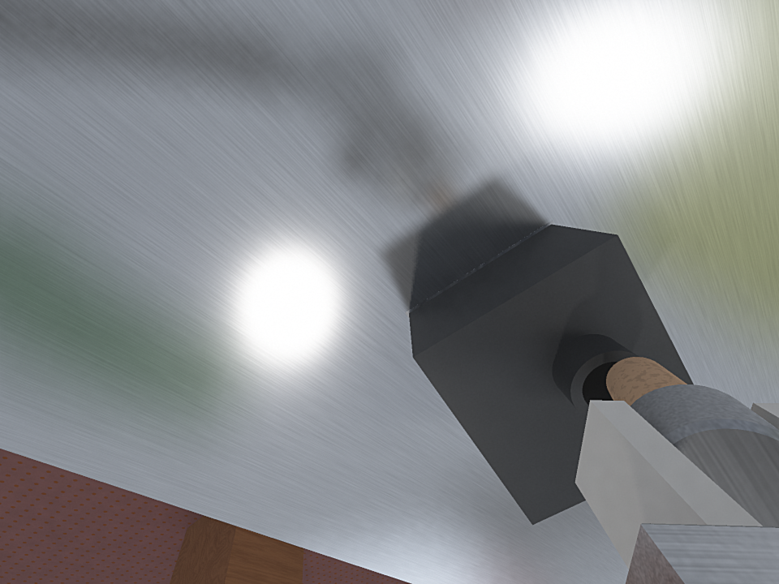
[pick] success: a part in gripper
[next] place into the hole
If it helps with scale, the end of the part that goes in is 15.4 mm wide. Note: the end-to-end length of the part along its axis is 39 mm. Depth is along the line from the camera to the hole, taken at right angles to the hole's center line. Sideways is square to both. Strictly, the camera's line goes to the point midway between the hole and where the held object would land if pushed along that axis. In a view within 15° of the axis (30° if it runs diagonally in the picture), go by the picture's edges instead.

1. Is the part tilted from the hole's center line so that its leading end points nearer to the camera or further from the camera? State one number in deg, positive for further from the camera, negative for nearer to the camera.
16
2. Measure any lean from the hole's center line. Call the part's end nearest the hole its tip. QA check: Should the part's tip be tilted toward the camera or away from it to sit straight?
The tip should be tilted 16° toward the camera.
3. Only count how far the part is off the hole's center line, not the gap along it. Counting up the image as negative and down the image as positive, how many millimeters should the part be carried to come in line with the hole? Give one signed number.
+5.2 mm
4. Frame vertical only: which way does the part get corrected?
Toward the bottom
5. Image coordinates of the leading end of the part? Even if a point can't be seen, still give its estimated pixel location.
(636, 382)
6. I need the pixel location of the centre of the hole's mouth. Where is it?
(611, 387)
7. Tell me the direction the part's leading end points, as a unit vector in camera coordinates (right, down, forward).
[0.32, -0.17, 0.93]
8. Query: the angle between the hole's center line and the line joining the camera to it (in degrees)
42
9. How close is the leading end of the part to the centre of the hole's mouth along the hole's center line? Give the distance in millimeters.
5.8 mm
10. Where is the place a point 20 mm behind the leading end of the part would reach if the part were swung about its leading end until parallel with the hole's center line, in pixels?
(703, 433)
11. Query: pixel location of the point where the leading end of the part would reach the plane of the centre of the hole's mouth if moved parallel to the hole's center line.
(622, 371)
